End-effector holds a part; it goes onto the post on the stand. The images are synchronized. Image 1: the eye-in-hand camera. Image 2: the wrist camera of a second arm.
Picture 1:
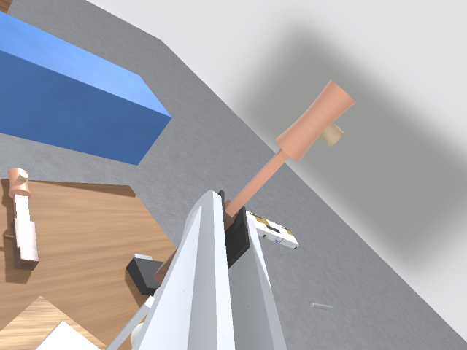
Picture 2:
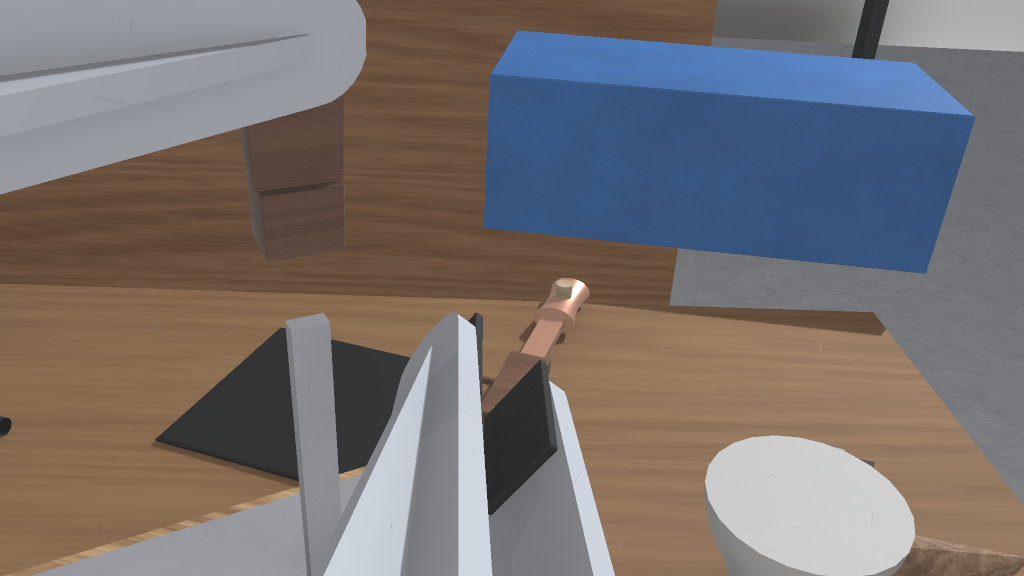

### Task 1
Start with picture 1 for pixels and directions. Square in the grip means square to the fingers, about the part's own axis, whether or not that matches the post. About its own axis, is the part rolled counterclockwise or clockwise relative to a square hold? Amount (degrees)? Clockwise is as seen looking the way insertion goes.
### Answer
Clockwise, 15.3°
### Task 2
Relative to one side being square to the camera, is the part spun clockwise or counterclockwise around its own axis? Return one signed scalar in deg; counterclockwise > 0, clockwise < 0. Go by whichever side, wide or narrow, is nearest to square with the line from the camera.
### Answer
+5.2
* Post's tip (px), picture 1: (150, 302)
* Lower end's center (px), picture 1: (166, 277)
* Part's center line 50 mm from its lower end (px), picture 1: (259, 179)
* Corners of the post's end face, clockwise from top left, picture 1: (150, 295), (156, 300), (151, 309), (144, 304)
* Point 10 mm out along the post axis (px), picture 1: (166, 284)
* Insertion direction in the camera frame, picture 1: [-0.61, 0.74, 0.30]
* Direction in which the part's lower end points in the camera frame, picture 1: [-0.64, 0.71, 0.30]
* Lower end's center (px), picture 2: (299, 242)
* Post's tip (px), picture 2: (307, 321)
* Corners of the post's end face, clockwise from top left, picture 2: (285, 320), (323, 312), (329, 322), (291, 330)
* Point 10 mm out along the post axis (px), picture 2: (303, 260)
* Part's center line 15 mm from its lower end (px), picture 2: (293, 142)
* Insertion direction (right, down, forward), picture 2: [-0.05, 0.88, 0.48]
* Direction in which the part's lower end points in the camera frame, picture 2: [-0.08, 0.85, 0.51]
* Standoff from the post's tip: 12.2 mm
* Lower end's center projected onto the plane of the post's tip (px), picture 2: (304, 317)
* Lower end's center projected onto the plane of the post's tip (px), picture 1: (148, 299)
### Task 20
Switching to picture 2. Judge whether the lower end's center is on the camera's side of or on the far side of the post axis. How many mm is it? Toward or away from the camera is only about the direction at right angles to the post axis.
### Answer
Far side, 1.3 mm
